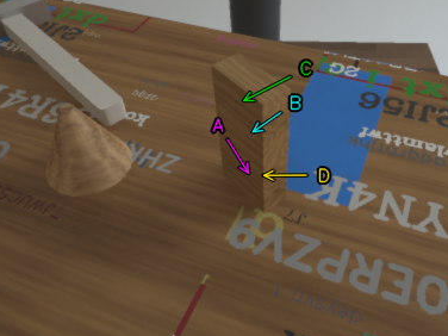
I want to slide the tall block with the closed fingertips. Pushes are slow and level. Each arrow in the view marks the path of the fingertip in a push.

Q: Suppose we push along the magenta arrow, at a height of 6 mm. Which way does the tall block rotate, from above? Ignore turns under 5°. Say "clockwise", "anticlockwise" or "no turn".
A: no turn
